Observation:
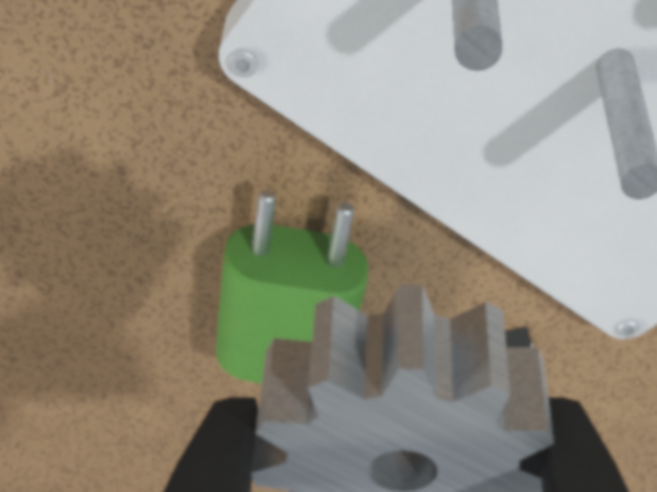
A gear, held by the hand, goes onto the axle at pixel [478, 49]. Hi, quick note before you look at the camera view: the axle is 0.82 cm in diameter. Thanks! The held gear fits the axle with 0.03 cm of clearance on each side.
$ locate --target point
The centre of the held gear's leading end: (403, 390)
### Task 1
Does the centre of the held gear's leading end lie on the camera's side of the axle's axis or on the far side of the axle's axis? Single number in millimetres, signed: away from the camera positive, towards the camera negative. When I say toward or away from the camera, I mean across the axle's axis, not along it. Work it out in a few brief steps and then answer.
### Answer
Leading end at (403, 390), axle at (478, 49)
Gap along the axis ≈ 65.4 mm
Pushed straight on, it lands at (403, 105)
Its miss has a component of 52.6 px away from the camera
Scale that way ≈ 5.34 px/mm
Offset = 52.6 / 5.34 = 9.9 mm
So: +9.9
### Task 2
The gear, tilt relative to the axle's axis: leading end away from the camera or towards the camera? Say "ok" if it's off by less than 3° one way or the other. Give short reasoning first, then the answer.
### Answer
Leading end at (403, 390)
10 mm back along its center line: (402, 449)
If it were straight, that would be at (403, 449)
The difference has a component of 0.1 px towards the camera
At about 4.81 px/mm, that's 0.1 / 4.81 = 0.0 mm
Its tail end leans asin(0.0 / 10) = 0° that way
So: ok
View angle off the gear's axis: 49°
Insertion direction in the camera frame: [0.00, -0.79, 0.61]
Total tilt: 0°
